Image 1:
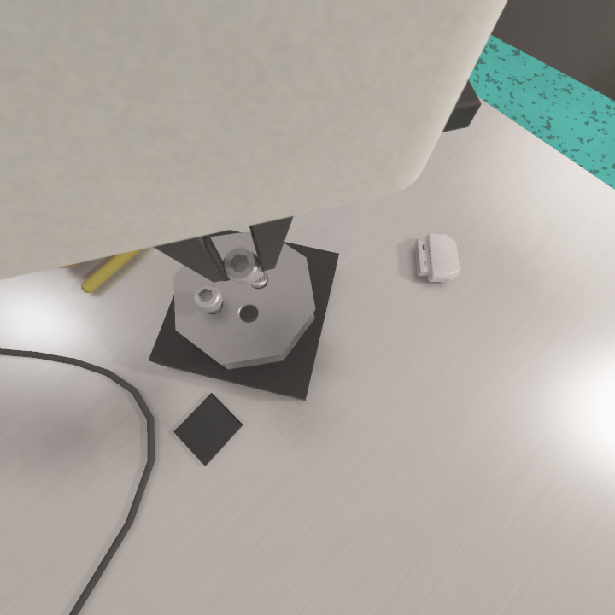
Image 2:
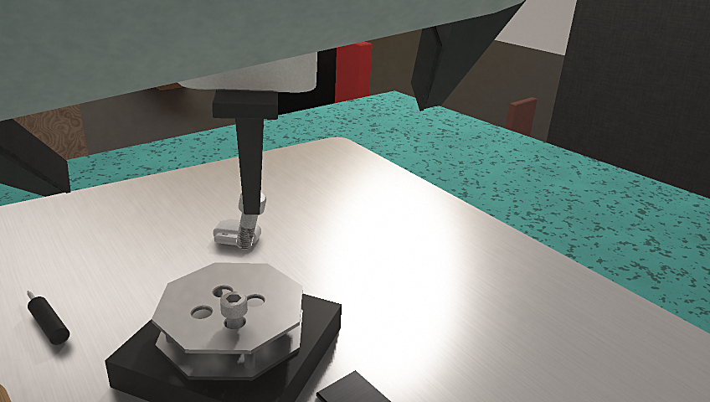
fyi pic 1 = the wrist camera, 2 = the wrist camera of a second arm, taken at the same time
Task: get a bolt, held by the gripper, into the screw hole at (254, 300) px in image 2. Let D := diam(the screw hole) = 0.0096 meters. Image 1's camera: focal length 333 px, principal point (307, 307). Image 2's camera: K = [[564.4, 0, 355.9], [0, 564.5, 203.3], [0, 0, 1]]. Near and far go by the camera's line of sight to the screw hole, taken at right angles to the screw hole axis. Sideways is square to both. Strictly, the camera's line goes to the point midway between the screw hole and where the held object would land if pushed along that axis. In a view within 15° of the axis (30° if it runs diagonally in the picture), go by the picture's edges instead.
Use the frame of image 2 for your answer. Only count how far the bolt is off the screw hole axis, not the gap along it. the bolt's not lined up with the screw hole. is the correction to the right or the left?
to the right
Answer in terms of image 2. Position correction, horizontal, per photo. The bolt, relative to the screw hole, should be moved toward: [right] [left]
Right
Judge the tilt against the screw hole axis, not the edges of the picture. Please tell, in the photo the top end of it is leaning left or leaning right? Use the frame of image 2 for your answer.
right
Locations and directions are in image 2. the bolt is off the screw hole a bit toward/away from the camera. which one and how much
away, 9.9 mm
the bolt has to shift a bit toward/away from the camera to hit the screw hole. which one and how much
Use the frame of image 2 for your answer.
toward, 9.9 mm
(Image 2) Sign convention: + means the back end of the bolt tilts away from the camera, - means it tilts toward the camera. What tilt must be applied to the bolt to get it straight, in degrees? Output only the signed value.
+8
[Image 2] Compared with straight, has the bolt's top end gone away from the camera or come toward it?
Toward
